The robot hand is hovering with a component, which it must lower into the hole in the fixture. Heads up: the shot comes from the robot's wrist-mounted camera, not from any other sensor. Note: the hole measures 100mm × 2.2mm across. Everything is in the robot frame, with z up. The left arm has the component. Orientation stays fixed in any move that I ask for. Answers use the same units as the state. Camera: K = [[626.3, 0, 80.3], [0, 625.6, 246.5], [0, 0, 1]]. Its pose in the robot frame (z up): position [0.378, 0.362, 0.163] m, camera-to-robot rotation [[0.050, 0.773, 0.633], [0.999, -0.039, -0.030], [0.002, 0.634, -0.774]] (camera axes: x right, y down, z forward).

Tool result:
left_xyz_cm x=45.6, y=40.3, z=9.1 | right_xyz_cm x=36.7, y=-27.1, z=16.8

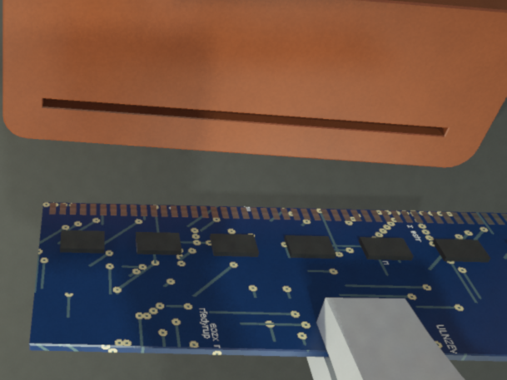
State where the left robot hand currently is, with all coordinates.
x=45.6, y=40.3, z=9.1
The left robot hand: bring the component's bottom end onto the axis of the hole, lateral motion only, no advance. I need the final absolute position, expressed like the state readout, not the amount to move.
x=45.4, y=40.2, z=9.1
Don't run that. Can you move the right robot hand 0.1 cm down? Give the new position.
x=36.7, y=-27.1, z=16.7
